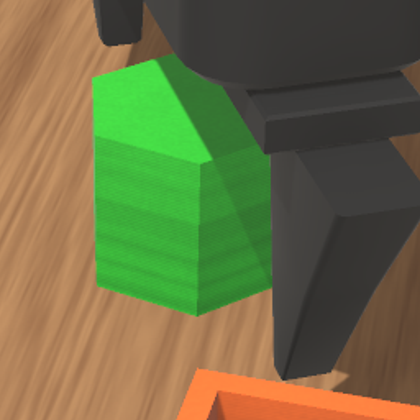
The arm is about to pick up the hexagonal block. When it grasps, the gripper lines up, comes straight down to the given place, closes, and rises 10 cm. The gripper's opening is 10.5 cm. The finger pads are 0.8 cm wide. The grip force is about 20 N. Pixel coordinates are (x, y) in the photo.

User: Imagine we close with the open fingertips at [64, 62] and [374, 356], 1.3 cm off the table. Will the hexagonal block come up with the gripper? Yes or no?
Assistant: Yes
